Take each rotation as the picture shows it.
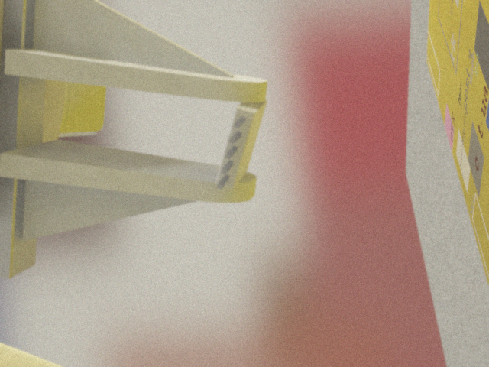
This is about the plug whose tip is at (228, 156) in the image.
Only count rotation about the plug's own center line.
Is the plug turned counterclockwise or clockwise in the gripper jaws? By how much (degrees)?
10 deg clockwise
